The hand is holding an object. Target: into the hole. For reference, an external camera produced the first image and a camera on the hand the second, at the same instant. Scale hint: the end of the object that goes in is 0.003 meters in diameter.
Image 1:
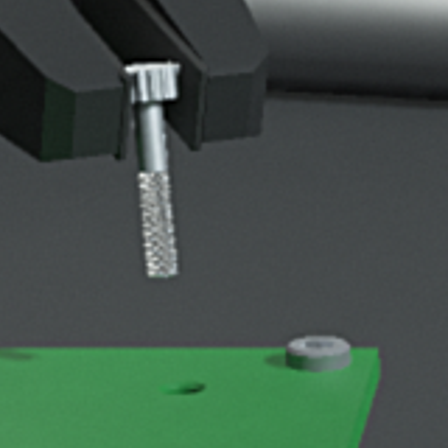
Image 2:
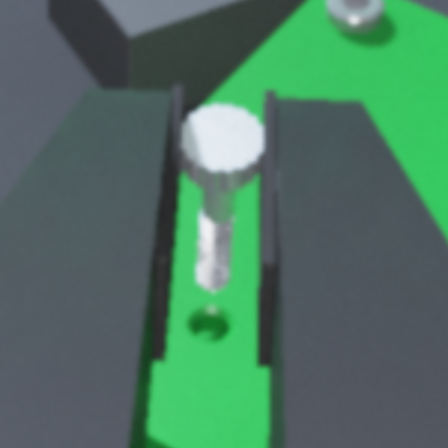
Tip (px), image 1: [162, 274]
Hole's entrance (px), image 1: [181, 388]
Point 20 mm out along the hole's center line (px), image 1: [173, 186]
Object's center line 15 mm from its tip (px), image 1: [148, 122]
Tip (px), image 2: [213, 278]
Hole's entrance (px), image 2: [211, 324]
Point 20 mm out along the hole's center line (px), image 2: [218, 176]
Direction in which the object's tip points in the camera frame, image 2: [0.01, 0.62, 0.79]
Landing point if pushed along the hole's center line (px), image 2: [209, 353]
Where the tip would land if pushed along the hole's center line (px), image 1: [166, 379]
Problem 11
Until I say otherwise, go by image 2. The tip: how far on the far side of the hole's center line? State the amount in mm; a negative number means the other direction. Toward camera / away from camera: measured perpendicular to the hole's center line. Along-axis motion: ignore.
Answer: -3.7
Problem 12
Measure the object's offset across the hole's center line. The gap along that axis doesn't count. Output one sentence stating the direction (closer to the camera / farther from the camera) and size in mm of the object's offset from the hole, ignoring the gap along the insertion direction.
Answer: The object is 3.7 mm closer to the camera.
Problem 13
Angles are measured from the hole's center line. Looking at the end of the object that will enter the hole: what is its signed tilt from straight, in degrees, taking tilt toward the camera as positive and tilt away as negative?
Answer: -7°
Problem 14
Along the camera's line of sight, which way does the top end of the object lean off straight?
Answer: Toward the camera
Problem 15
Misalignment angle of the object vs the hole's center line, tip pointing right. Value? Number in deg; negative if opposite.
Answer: 0
